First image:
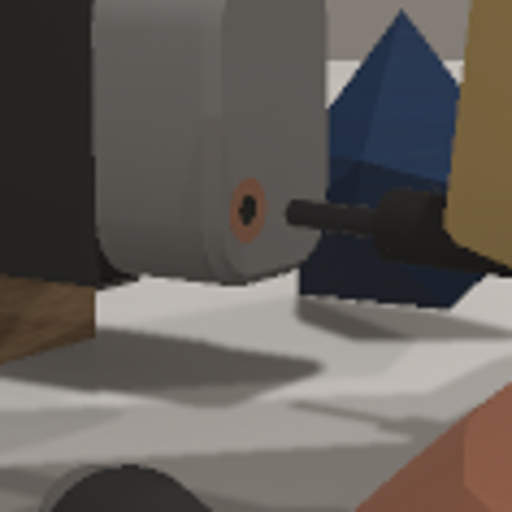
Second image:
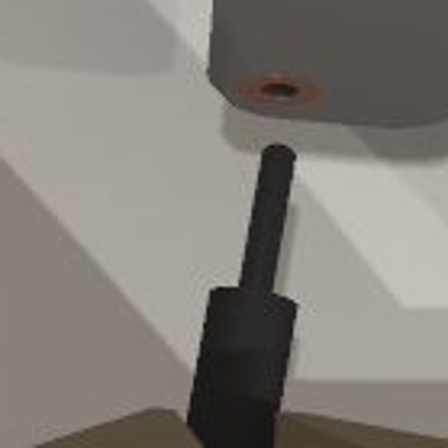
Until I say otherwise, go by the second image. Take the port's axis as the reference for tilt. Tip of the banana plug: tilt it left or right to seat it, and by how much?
Left by 5.3°
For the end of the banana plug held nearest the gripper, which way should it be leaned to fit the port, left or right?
right
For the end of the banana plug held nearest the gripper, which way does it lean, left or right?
left
